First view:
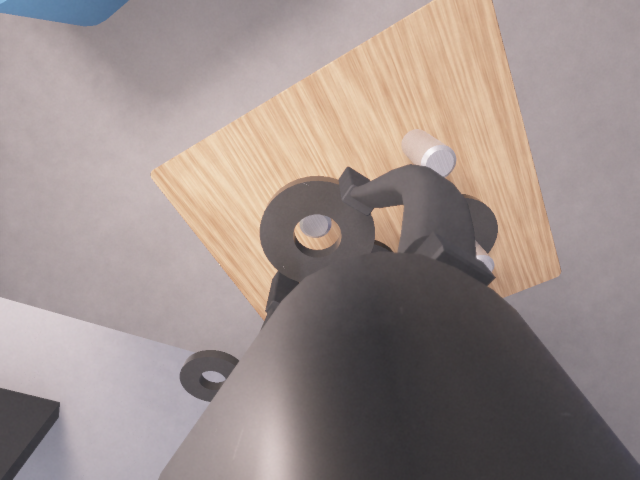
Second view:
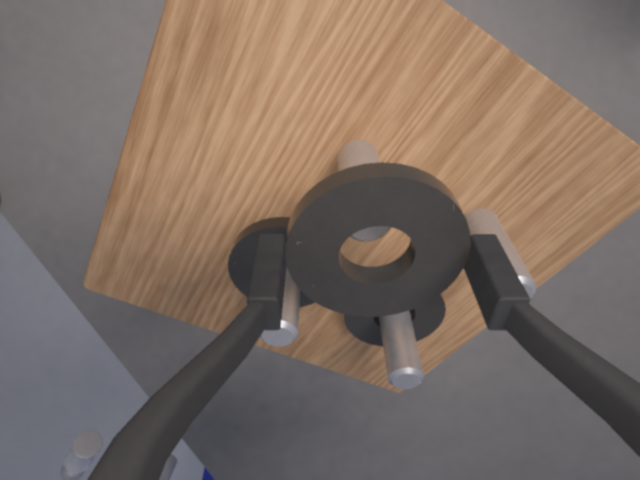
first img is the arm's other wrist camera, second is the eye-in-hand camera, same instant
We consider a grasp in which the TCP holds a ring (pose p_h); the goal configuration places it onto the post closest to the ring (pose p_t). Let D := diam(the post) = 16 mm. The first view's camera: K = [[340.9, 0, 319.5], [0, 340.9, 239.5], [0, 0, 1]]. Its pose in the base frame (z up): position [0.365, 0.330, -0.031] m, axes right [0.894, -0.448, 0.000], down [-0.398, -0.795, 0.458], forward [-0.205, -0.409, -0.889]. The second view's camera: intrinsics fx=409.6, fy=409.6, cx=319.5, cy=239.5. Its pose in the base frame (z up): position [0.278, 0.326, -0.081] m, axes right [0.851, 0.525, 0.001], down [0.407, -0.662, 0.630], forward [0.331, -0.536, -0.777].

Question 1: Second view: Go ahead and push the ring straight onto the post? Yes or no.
Yes. It's lined up and straight, so guide it straight on.
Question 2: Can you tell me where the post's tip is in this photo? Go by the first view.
[315, 225]
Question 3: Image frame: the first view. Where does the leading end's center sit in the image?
[317, 229]
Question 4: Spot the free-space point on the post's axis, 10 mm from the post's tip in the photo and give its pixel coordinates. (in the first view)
[315, 234]
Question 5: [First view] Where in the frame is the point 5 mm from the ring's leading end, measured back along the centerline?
[317, 234]
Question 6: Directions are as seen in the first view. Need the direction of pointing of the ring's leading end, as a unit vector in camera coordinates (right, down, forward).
[0.00, -0.46, 0.89]
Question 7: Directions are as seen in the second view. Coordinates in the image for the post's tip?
[368, 225]
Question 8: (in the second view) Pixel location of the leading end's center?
[374, 239]
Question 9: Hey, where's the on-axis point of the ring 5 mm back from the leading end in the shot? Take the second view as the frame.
[375, 250]
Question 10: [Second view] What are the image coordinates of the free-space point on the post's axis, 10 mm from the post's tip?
[371, 245]
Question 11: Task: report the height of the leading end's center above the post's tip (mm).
6.6
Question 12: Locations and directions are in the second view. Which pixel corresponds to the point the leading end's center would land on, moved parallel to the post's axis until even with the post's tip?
[371, 226]
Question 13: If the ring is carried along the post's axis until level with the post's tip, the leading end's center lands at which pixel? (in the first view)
[317, 223]
